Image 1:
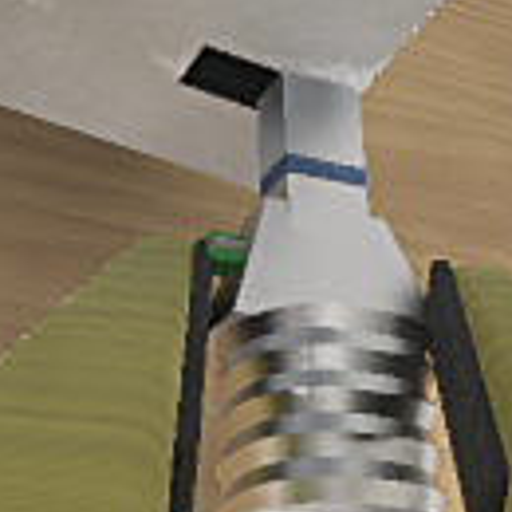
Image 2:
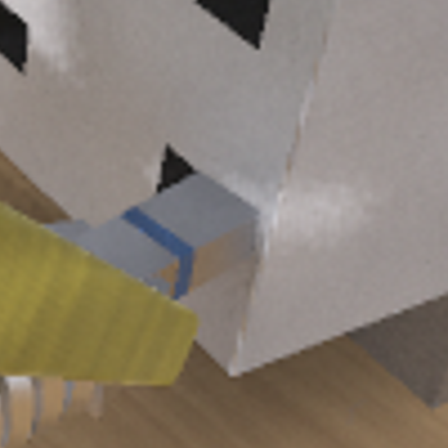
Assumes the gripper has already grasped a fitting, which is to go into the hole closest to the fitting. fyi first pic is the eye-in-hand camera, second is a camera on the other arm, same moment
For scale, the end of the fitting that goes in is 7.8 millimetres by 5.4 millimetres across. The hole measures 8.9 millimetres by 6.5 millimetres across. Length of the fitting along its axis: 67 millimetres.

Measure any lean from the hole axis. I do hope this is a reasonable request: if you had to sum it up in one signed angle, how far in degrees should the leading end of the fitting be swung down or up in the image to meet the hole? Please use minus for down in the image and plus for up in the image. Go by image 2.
-8°

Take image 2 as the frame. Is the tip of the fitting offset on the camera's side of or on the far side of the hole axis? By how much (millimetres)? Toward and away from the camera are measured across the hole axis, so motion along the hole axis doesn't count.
Camera's side, 6.2 mm

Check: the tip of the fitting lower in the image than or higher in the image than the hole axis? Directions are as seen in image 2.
Lower

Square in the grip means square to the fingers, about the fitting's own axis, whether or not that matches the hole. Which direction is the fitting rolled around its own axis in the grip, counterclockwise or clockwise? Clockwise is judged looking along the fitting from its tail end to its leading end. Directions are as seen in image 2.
Clockwise

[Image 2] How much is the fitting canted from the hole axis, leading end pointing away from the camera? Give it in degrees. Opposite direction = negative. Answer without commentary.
3

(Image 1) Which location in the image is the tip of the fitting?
(307,93)

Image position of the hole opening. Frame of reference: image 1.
(233,79)

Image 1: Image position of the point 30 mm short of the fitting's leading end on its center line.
(326,403)

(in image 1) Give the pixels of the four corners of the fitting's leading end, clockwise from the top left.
(282,70), (357,87), (330,115), (256,99)

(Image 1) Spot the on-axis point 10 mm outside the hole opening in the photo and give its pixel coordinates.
(224,166)

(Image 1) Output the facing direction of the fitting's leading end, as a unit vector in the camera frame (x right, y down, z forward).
[-0.03, -0.86, 0.52]

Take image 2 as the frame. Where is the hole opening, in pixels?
(188,193)

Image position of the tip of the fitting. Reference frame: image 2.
(227,212)

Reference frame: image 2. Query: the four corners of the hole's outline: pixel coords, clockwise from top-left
(166,143), (223,192), (210,244), (155,194)

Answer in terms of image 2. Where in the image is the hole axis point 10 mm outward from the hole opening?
(103,223)

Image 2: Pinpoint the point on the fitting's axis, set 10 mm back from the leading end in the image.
(149,256)

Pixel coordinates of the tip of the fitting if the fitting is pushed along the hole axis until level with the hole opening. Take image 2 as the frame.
(234,210)

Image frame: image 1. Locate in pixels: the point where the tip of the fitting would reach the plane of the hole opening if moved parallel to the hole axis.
(307,86)
